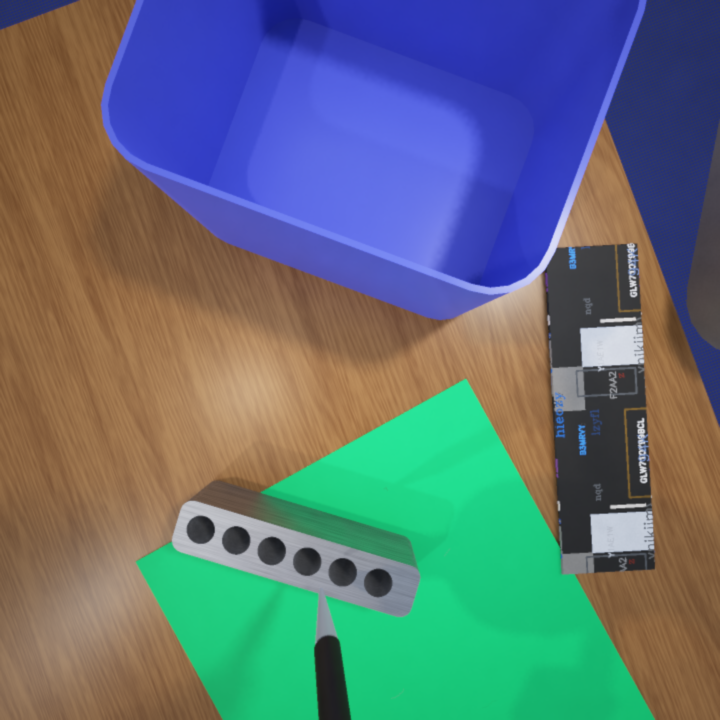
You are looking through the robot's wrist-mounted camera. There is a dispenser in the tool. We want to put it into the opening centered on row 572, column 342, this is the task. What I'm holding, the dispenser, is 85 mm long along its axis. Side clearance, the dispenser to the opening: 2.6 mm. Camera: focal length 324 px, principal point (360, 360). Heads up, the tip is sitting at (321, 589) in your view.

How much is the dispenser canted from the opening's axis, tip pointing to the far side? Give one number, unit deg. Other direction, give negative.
-9
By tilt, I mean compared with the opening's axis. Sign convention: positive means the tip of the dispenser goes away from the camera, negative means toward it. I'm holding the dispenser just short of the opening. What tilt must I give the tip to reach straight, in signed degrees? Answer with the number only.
9
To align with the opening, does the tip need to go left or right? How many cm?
Right, 0.96 cm
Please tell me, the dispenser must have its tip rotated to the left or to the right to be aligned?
To the right.
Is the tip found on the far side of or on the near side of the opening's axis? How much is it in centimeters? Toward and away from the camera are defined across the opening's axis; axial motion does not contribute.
Far side, 0.14 cm
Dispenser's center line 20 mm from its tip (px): (325, 630)
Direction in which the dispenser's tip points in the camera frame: [-0.21, -0.18, 0.96]
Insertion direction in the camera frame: [0.00, 0.00, 1.00]
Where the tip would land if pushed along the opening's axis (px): (323, 572)
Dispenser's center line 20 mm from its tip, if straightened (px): (315, 623)
